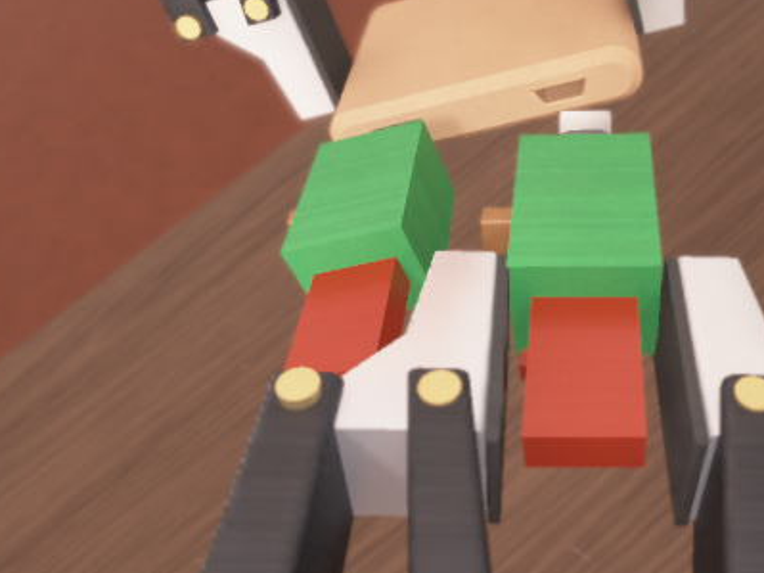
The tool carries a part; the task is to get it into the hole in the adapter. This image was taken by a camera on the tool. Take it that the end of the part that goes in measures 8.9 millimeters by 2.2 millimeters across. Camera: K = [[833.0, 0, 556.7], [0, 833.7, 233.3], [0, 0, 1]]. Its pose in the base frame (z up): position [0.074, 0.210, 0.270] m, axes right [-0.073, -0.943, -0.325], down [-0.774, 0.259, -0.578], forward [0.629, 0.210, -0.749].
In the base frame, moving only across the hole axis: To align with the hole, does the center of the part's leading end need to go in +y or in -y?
+y
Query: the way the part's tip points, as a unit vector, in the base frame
[0.98, -0.04, -0.20]
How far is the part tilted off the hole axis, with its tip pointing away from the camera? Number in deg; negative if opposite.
-1
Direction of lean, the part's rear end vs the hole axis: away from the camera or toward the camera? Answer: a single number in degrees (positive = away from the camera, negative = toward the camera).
1
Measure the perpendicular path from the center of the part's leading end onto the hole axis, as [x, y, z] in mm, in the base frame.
[-0.2, 4.7, -1.0]
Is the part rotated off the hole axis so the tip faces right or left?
Right
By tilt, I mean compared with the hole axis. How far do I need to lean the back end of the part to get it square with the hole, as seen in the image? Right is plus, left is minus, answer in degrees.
2°
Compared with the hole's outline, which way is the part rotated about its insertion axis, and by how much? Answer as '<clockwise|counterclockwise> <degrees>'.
clockwise 13
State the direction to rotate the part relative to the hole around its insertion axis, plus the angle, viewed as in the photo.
counterclockwise, 13°
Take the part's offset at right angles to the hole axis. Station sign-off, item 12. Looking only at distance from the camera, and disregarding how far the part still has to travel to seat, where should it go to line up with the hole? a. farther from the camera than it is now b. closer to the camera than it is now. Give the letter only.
a
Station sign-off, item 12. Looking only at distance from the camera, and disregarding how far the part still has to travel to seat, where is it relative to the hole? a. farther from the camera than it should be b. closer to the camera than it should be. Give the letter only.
b
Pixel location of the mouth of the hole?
(561, 93)
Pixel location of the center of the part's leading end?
(585, 116)
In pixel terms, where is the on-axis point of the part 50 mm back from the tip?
(584, 318)
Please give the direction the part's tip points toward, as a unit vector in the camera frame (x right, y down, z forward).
[0.03, -0.66, 0.75]
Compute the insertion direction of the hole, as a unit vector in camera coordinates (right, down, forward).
[-0.01, -0.65, 0.76]
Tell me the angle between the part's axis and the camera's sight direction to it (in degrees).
33 degrees
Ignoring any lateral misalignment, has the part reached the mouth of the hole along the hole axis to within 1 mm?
No
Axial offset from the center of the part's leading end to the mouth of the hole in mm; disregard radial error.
12.3 mm
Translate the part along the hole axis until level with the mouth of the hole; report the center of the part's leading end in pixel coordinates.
(583, 81)
